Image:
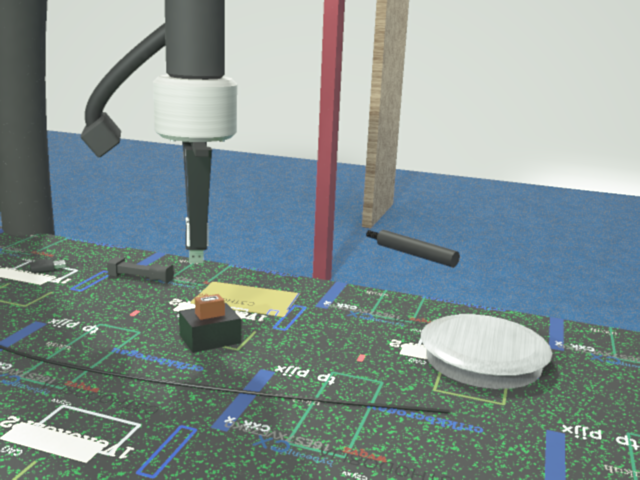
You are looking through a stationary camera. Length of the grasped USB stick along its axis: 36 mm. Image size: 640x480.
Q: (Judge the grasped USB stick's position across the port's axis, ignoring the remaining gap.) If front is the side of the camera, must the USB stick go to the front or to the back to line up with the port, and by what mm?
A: To the front, 7.8 mm.

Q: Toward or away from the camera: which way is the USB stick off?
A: Away from the camera

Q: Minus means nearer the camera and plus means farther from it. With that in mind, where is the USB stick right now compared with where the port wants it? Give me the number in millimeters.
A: +7.8 mm

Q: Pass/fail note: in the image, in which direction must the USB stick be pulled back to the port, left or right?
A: Right

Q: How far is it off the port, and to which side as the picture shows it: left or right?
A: 11.1 mm to the left

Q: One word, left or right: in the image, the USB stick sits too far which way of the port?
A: left
